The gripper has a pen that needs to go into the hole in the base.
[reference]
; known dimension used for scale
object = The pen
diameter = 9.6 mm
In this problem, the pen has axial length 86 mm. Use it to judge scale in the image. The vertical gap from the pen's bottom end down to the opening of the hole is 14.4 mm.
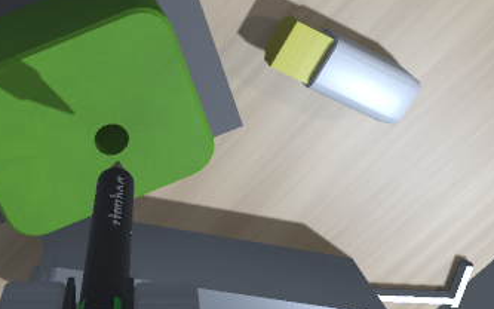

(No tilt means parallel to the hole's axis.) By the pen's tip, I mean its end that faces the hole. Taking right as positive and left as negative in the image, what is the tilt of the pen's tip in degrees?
8°
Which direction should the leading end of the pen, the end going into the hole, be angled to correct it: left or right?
left
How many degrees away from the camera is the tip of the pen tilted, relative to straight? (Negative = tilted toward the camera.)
6°
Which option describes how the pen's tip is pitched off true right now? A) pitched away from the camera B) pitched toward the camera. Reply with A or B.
A
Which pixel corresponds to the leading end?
(117, 162)
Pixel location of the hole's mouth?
(111, 139)
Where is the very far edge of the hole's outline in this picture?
(115, 154)
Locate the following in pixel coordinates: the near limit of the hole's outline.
(107, 124)
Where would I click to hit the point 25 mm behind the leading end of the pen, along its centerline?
(113, 203)
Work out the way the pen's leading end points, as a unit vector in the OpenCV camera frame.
[0.01, -0.35, 0.94]
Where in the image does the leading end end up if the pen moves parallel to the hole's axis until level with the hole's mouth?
(111, 139)
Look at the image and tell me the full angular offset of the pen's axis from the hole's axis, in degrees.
10
